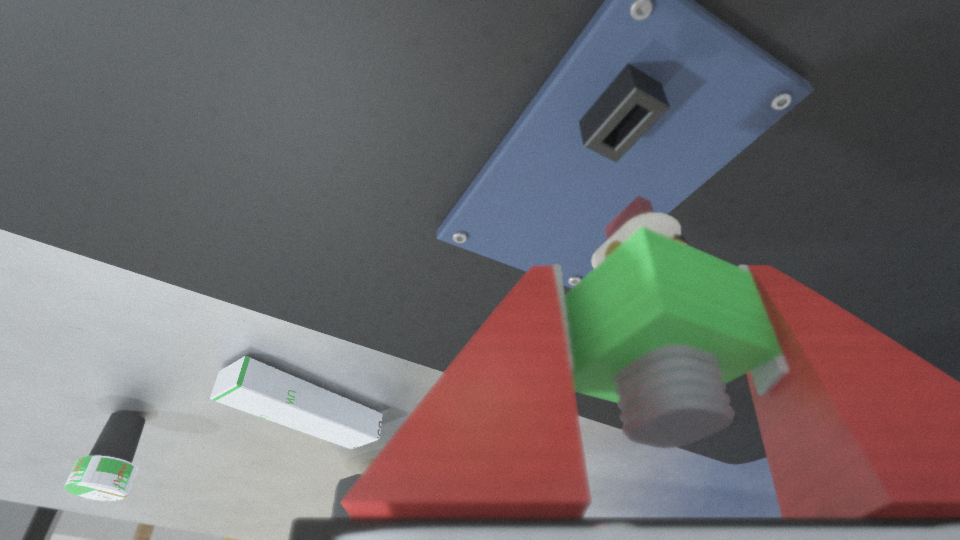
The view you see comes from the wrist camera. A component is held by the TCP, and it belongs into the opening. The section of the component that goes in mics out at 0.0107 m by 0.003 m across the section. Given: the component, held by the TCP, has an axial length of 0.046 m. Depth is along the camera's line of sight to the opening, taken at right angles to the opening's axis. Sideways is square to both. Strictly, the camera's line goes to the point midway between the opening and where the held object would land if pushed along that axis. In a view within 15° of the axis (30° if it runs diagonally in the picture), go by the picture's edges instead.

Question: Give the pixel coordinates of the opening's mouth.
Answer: [625, 128]
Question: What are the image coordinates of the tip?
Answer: [626, 213]
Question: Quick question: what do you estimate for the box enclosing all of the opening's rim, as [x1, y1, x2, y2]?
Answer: [602, 105, 650, 149]
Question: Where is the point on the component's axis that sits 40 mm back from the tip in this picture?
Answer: [669, 393]
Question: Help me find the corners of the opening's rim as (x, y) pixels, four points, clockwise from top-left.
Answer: [636, 105], [650, 112], [615, 149], [602, 143]
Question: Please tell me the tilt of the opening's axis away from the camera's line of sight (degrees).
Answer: 39°
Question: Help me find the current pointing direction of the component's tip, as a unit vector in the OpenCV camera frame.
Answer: [0.00, -0.78, 0.62]
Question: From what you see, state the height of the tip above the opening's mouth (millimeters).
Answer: 23.3 mm
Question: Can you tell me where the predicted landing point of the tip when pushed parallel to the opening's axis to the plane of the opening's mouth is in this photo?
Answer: [609, 142]
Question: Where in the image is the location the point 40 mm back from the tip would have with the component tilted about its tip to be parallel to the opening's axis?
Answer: [669, 393]
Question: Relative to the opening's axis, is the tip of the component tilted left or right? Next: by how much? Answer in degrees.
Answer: 0°
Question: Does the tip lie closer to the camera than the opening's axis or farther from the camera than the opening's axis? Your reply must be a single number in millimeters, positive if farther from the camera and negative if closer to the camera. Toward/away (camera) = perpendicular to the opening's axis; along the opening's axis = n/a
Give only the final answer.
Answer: +2.7
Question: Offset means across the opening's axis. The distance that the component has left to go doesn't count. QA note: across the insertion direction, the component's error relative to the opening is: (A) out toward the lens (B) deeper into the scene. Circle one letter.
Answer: B
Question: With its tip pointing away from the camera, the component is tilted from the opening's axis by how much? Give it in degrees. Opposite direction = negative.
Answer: 0
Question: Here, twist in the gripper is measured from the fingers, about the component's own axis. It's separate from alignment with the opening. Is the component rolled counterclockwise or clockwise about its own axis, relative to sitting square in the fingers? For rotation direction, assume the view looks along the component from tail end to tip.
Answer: Clockwise
